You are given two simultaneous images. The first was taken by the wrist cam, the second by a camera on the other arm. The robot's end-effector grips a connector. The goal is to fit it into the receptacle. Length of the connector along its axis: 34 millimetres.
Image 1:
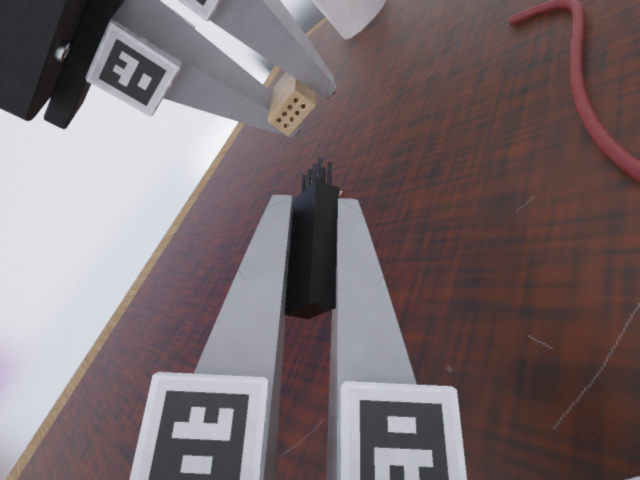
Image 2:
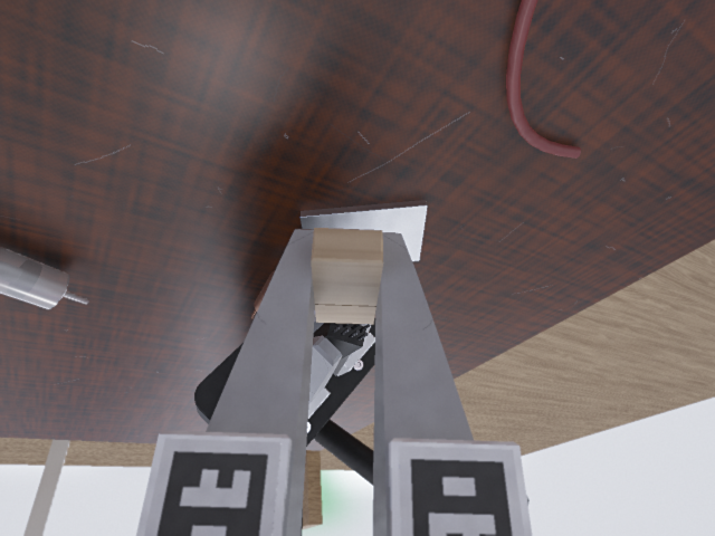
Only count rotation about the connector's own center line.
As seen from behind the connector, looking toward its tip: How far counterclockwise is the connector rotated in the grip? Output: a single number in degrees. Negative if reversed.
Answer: -28.2

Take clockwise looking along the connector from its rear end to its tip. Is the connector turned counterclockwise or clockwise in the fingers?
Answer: Clockwise

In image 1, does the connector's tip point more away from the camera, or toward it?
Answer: Away
